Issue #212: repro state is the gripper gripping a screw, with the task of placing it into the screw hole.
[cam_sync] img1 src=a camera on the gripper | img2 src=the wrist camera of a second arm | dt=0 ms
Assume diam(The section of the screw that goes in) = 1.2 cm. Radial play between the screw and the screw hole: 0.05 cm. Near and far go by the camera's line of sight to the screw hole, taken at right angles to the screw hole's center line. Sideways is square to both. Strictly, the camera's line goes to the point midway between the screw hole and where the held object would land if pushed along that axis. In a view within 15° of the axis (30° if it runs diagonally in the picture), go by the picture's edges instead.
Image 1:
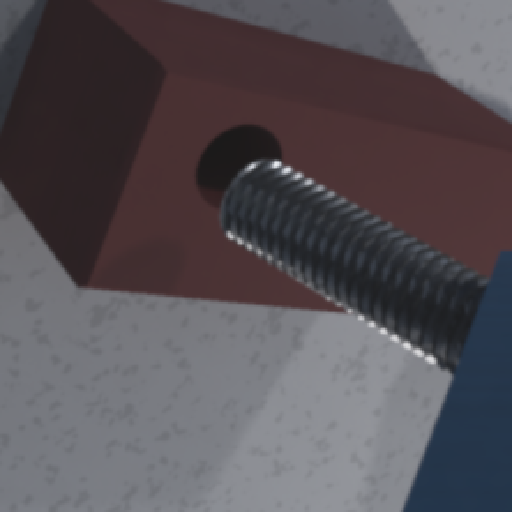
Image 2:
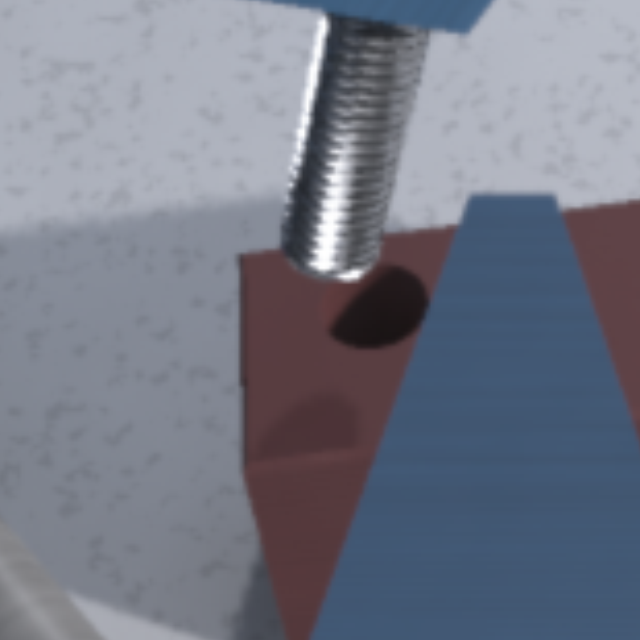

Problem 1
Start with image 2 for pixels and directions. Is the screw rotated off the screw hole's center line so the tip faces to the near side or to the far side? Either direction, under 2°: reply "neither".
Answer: neither

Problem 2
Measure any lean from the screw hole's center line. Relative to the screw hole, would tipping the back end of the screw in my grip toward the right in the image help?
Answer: No

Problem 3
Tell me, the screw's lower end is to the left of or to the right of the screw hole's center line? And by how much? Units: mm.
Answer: 3.8 mm left

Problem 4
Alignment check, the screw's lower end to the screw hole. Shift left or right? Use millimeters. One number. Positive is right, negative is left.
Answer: 3.8
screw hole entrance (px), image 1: (240, 167)
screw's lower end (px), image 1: (252, 199)
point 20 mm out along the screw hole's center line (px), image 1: (308, 231)
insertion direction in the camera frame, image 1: [-0.59, -0.38, 0.71]
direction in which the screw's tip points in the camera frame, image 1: [-0.79, -0.37, 0.49]
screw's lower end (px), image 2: (328, 246)
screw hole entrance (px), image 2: (374, 305)
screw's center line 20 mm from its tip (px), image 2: (357, 117)
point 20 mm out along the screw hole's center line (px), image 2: (352, 191)
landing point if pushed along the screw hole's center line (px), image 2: (342, 310)
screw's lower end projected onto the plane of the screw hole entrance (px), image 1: (215, 164)

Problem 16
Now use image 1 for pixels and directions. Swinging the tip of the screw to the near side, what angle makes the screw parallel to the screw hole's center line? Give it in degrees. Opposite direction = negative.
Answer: -14

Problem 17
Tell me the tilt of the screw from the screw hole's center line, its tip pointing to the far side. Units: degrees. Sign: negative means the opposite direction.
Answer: -14
